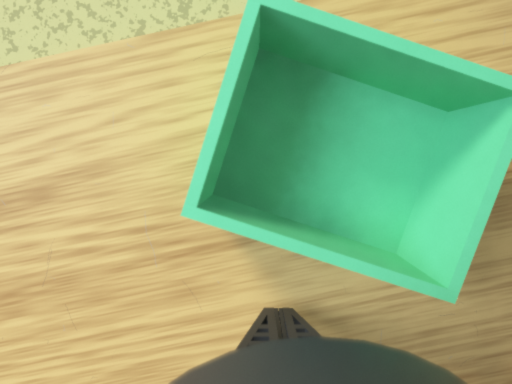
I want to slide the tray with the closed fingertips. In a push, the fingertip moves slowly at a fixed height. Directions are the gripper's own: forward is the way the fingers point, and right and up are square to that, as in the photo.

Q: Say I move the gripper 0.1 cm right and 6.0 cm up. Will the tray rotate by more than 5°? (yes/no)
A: yes
